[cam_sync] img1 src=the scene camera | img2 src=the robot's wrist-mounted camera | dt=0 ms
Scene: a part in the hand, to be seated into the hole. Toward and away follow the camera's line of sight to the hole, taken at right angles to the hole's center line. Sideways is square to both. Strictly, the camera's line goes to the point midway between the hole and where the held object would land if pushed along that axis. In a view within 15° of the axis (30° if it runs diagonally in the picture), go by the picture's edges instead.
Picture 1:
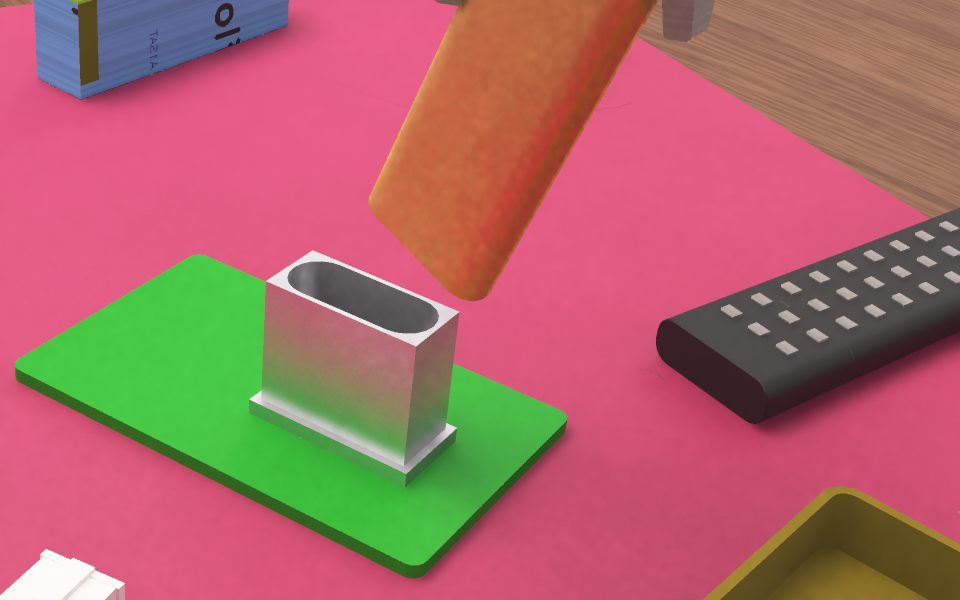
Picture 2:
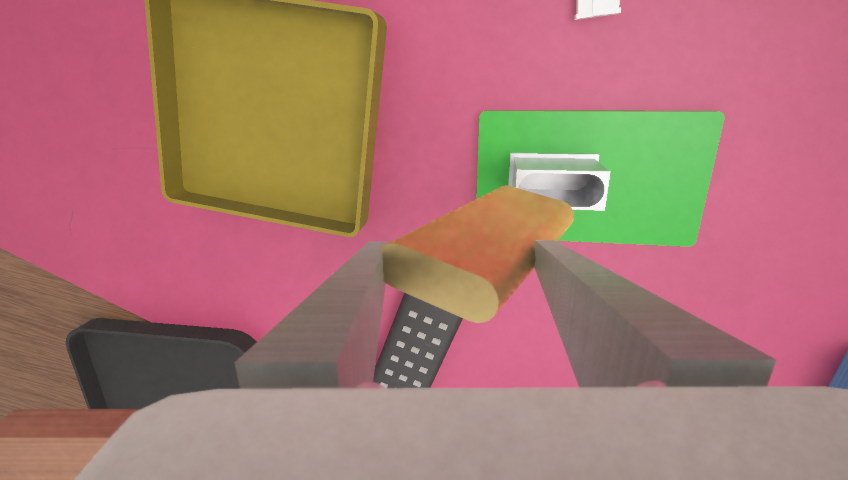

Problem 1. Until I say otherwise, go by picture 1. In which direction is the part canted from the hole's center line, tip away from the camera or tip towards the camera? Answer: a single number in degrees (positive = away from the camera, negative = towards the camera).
13

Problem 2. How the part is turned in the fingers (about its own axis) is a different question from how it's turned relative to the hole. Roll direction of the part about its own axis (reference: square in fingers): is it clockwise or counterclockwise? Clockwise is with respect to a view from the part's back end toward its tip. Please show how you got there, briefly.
Across its tip, its midline runs from (378, 189) to (483, 298)
Square in the fingers, that would run from (368, 195) to (492, 291)
So it's rolled about 11° clockwise
Answer: clockwise

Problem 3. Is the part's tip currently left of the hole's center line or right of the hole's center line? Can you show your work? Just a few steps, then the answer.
Tip at (429, 243), hole at (362, 296)
Gap along the axis ≈ 17.8 mm
Pushed straight in, it lands at (422, 311)
Its miss has a component of 61.3 px right
Scale that way ≈ 4.45 px/mm
Offset = 61.3 / 4.45 = 13.8 mm
Answer: right

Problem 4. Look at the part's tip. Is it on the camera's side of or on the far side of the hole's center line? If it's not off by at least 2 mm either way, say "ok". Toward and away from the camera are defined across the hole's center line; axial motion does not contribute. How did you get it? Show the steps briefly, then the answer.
Picture 1: tip at (429, 243), hole at (362, 296)
Picture 2: tip at (532, 207), hole at (560, 190)
Let g be the gap along the axis, d the offset away from picture 1's camera, and s the offset to the right in picture 1
s ≈ 13.8 mm
In picture 1 it looks 12.7 mm out along the axis: 0.84 g + 0.54 d - 0.01 s = 12.7
In picture 2 it looks 0.7 mm out along the axis: 0.28 g + 0.96 d - 0.03 s = 0.7
Solving: g = 17.9 mm, d = -4.1 mm
Answer: camera's side

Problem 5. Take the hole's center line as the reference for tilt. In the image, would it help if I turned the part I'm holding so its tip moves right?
Yes

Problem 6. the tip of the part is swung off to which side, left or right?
left

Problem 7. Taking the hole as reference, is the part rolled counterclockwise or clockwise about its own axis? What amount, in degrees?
10° clockwise

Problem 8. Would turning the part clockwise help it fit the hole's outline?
No.

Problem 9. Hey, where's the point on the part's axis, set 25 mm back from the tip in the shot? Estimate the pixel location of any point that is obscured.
(471, 161)

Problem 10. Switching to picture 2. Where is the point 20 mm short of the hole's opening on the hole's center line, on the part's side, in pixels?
(567, 201)

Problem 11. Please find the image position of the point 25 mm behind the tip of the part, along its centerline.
(513, 221)

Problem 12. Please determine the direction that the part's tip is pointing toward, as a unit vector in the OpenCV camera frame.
[0.49, -0.27, 0.83]

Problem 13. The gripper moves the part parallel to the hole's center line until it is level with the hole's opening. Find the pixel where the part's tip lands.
(529, 196)

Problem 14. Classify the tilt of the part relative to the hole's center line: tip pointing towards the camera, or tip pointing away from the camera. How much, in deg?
11° away
